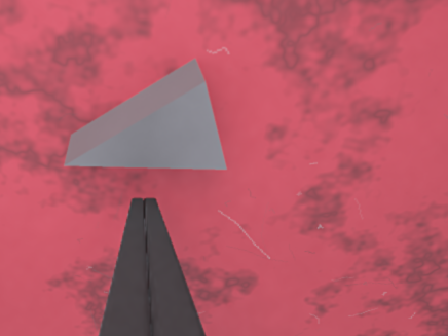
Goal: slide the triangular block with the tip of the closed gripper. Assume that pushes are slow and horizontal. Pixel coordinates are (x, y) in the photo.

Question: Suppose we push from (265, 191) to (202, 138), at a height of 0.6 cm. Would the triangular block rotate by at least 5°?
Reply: Yes
